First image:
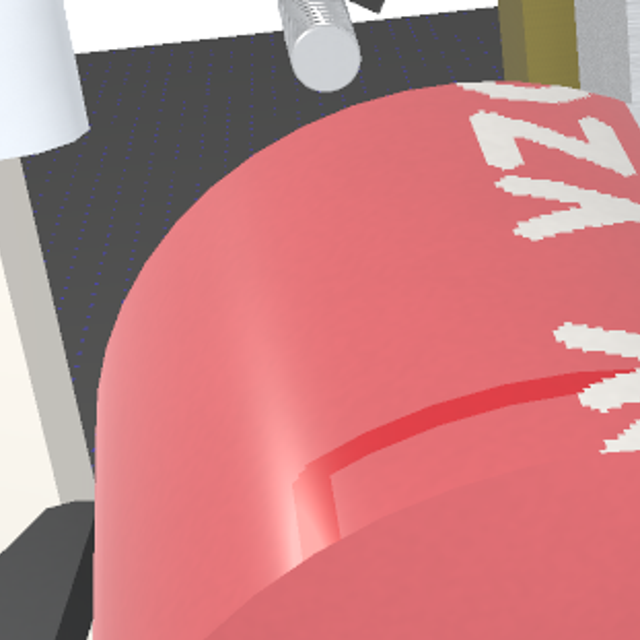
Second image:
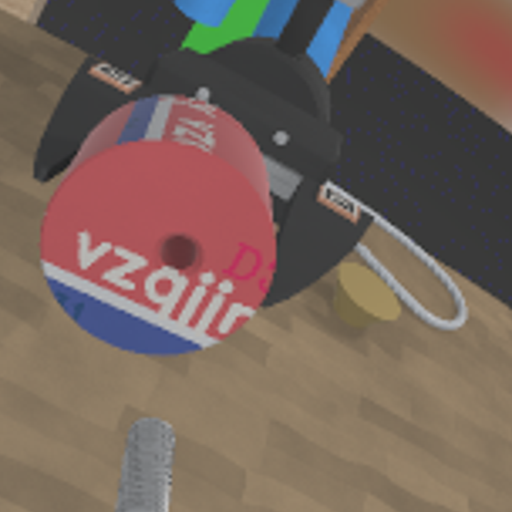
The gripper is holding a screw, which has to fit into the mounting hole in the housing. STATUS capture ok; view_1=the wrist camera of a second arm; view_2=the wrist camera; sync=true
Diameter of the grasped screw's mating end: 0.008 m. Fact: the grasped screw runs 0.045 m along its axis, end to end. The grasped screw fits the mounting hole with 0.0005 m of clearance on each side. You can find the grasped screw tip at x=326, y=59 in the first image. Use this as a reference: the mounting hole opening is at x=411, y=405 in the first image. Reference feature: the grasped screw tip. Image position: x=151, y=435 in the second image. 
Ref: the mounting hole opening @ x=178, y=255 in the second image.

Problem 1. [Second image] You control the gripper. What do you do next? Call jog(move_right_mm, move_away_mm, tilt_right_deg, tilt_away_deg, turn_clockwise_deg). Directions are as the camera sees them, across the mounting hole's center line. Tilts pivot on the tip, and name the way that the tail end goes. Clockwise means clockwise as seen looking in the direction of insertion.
jog(0.2, -0.1, 0, 0, 0)
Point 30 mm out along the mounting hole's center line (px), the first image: x=366, y=227
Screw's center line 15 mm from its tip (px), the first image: x=313, y=10
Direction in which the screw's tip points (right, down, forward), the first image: [0.20, 0.60, -0.77]
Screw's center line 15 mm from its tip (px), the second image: x=143, y=496
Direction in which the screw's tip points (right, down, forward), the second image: [-0.01, -0.55, 0.84]
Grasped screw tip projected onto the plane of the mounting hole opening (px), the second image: x=177, y=256
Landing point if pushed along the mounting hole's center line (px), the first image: x=413, y=407
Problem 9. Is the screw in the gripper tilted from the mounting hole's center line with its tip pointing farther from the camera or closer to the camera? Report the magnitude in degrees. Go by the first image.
0°
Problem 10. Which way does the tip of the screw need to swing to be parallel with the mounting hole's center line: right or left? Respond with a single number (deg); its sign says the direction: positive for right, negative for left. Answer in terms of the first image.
0
